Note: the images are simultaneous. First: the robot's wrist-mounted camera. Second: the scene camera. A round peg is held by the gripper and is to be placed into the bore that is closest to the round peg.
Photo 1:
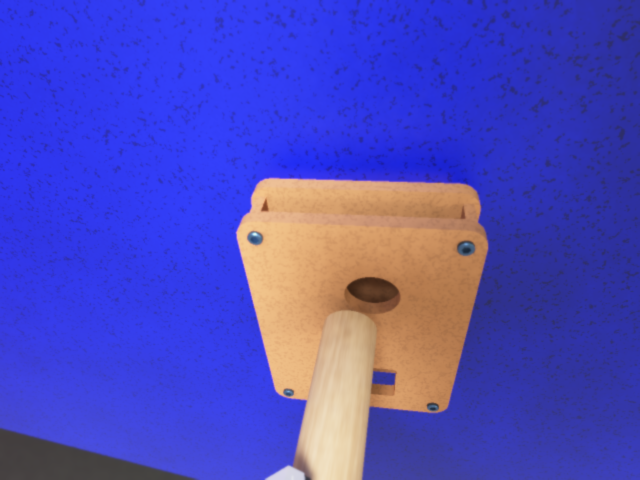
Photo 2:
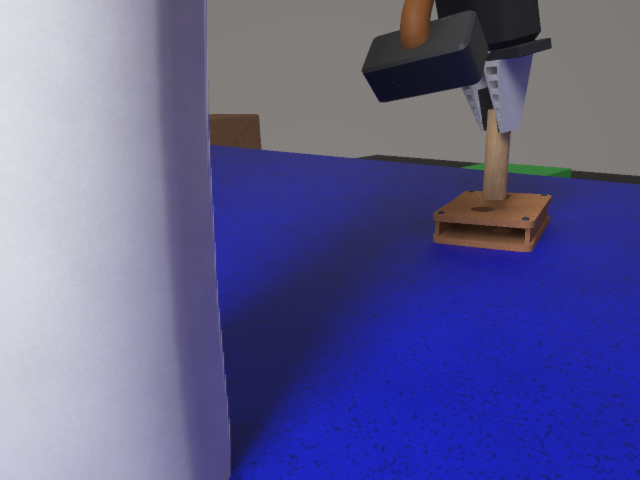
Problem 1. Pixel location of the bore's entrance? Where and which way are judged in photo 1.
[372, 296]
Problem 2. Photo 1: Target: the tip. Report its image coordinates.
[350, 328]
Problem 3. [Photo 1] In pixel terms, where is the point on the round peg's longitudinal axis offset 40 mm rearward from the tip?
[328, 465]
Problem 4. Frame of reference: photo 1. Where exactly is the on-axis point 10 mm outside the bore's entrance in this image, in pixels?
[370, 323]
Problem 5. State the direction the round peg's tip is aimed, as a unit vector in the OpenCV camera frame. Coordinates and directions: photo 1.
[0.18, -0.64, 0.75]
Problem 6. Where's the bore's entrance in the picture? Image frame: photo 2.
[482, 209]
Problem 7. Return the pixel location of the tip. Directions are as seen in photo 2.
[493, 197]
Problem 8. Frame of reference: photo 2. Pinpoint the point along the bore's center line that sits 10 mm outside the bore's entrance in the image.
[483, 195]
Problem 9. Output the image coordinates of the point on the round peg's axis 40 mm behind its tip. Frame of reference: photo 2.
[497, 140]
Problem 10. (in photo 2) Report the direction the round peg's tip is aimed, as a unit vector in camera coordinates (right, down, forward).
[0.04, 0.95, 0.32]
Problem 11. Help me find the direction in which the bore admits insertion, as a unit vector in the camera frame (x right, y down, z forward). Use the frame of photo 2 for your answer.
[0.05, 0.96, 0.27]
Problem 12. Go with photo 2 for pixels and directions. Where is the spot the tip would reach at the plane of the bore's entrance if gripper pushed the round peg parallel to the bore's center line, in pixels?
[493, 208]
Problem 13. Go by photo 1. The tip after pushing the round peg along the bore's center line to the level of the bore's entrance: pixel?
[352, 308]
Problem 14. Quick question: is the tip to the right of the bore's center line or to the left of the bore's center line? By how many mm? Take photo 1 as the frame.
left, 5.5 mm
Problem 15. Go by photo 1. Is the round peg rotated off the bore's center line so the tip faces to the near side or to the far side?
far side
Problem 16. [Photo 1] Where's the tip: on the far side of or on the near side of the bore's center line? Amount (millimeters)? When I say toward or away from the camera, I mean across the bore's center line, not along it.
far side, 6.5 mm
